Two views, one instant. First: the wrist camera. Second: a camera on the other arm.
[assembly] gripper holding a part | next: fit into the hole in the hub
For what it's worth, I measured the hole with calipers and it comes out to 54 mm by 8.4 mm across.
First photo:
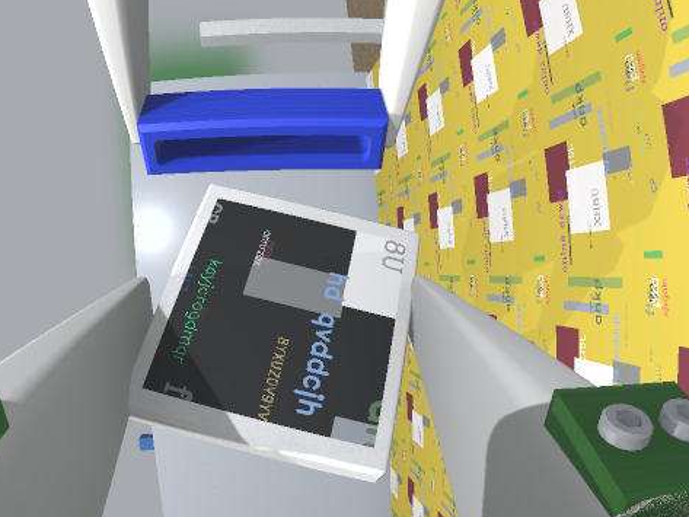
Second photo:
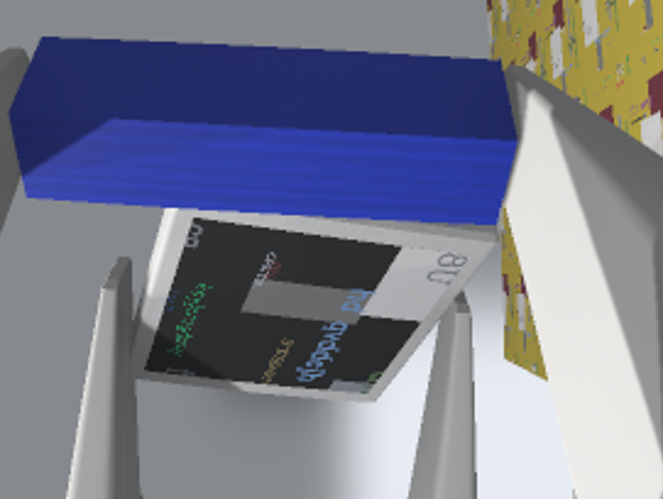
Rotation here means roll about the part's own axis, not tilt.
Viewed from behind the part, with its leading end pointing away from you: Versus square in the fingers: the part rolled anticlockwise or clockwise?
clockwise
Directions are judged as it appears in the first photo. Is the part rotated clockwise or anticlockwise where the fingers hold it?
clockwise
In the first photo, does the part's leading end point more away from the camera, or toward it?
away
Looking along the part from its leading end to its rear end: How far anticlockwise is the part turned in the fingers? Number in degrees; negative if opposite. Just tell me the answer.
5.4
